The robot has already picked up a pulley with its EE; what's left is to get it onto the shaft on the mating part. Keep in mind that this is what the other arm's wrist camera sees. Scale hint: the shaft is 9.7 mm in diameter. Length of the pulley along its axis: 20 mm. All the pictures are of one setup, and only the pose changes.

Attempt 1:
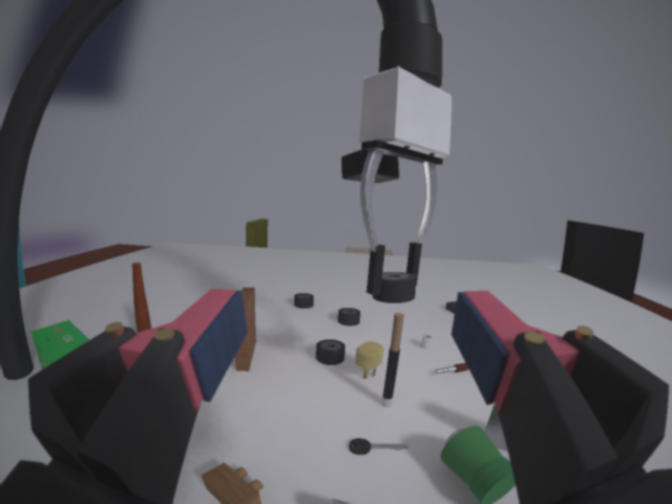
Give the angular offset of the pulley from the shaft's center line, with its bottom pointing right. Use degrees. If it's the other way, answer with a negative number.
5
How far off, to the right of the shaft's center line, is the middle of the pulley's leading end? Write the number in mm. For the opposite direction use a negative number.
-7
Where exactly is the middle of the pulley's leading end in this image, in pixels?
[393, 297]
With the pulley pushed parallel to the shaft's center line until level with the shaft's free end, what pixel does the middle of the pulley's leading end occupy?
[391, 316]

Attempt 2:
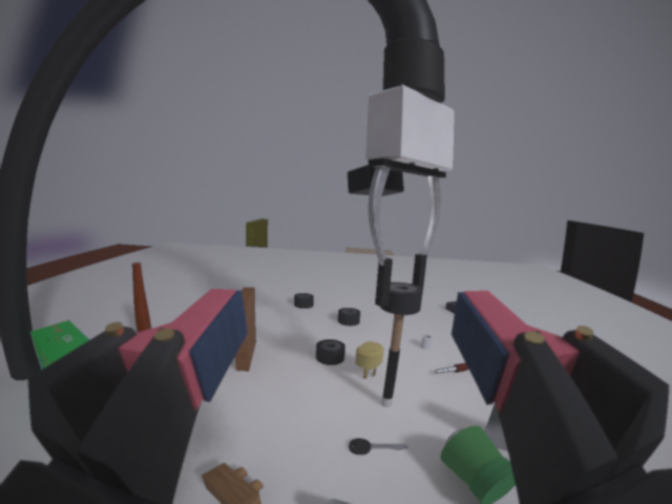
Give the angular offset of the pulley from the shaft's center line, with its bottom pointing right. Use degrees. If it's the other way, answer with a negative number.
0
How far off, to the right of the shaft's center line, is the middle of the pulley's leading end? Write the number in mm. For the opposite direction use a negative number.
0
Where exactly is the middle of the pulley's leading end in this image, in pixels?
[399, 308]
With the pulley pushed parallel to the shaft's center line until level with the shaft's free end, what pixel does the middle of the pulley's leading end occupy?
[399, 314]

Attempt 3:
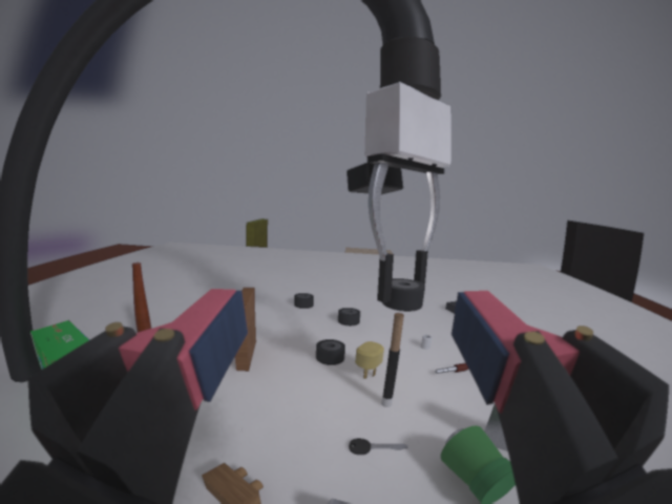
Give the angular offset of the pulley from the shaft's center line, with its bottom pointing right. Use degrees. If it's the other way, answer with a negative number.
-1
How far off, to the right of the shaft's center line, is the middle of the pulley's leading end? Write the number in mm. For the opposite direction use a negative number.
1
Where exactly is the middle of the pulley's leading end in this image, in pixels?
[401, 304]
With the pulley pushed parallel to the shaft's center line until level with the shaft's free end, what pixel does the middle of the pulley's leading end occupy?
[400, 314]

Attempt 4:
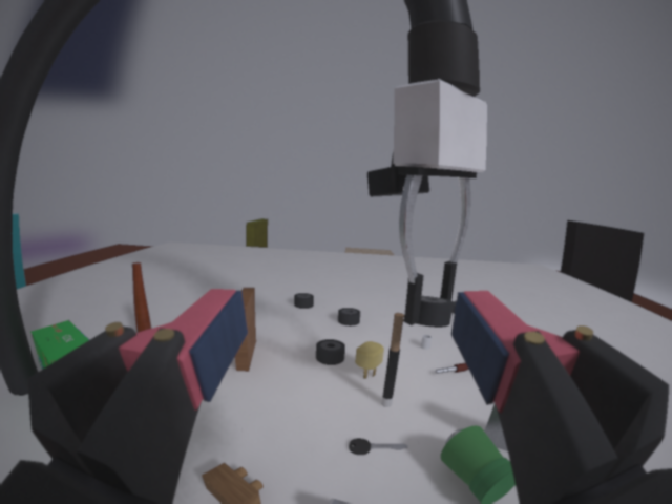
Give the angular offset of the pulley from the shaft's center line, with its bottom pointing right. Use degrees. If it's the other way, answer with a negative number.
-1
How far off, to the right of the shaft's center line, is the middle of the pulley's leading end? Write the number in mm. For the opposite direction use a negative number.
27
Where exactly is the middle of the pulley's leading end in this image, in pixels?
[428, 321]
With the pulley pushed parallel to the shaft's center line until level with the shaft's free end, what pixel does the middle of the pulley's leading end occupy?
[427, 325]

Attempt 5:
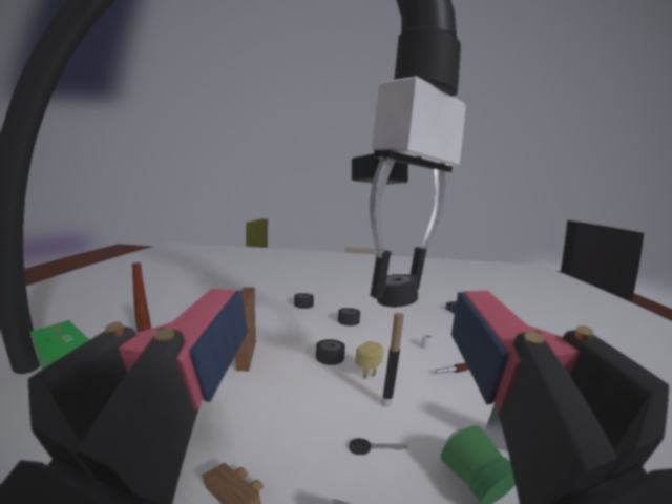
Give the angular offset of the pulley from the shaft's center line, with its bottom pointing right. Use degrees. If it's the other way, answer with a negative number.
9
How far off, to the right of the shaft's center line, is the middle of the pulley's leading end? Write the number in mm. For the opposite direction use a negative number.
-3
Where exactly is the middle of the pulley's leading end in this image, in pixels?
[397, 299]
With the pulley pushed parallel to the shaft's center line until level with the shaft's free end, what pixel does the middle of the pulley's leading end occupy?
[396, 313]

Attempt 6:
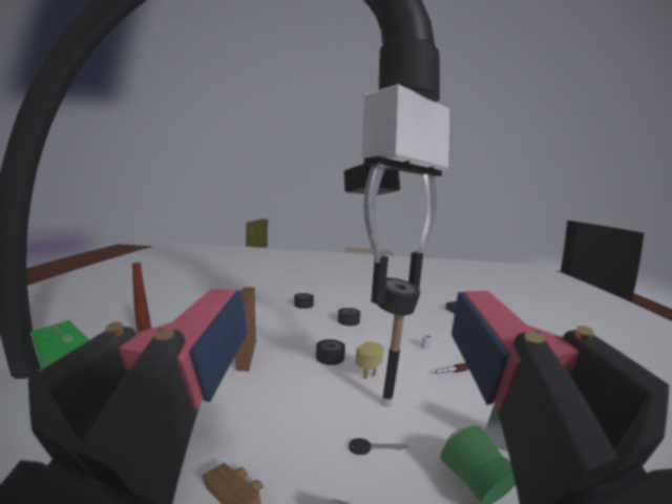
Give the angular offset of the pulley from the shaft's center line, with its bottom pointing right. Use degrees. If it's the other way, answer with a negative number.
-10
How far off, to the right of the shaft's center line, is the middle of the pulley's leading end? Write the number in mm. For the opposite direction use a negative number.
-5
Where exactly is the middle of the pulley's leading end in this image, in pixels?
[394, 305]
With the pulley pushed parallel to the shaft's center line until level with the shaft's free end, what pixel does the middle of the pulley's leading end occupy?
[393, 312]

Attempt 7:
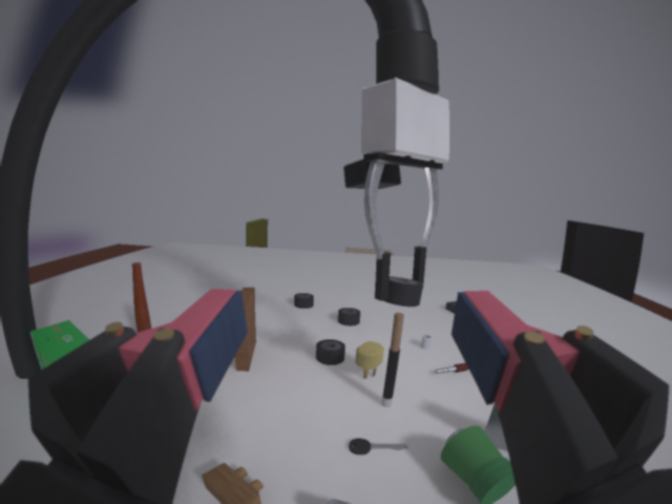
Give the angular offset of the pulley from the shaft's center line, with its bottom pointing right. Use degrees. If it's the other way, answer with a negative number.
-4
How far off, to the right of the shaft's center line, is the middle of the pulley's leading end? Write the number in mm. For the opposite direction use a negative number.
-1
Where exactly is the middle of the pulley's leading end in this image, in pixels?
[399, 301]
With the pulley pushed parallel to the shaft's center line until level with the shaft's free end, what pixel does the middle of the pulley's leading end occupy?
[397, 313]

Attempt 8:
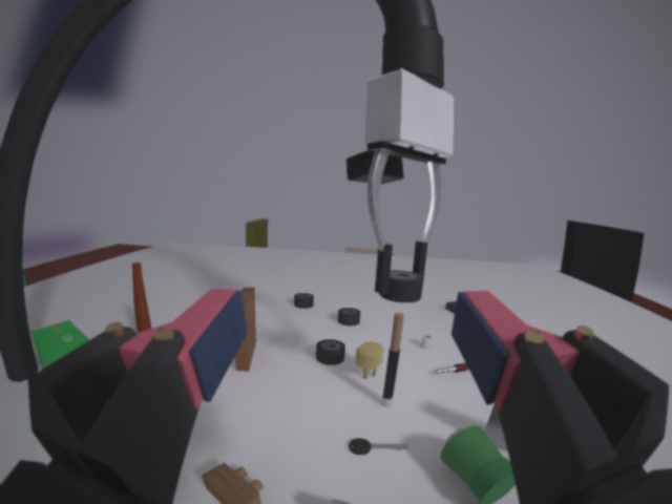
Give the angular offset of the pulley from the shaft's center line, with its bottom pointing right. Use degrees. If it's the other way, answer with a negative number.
0
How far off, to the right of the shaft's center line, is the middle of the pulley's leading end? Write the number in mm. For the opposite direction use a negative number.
-1
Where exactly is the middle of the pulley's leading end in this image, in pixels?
[400, 296]
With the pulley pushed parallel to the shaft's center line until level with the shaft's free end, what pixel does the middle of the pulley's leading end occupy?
[398, 315]
